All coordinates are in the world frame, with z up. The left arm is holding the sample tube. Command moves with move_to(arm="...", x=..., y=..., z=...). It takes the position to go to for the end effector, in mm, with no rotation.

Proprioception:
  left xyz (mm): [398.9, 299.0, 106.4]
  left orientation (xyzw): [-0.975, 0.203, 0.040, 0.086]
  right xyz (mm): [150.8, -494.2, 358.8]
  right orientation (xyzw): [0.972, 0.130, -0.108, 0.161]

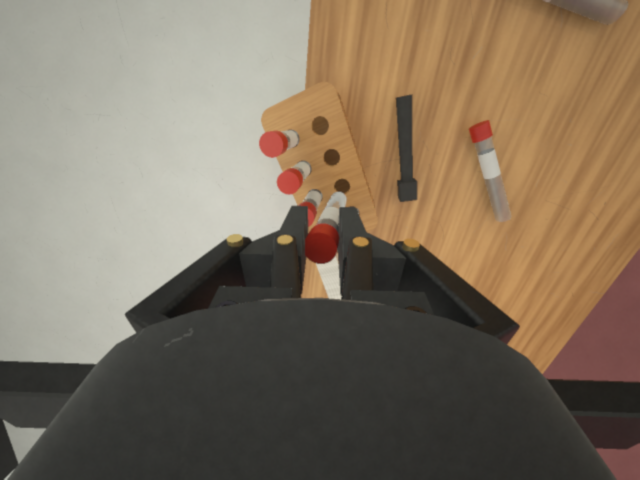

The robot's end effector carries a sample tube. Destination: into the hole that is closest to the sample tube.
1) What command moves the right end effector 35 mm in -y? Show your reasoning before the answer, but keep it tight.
Now at [150.8, -494.2, 358.8]
Move by [0.0, -35.0, 0.0]
x: 150.8 + 0.0 = 150.8
y: -494.2 - 35.0 = -529.2
z: 358.8 + 0.0 = 358.8
Answer: move_to(arm="right", x=150.8, y=-529.2, z=358.8)
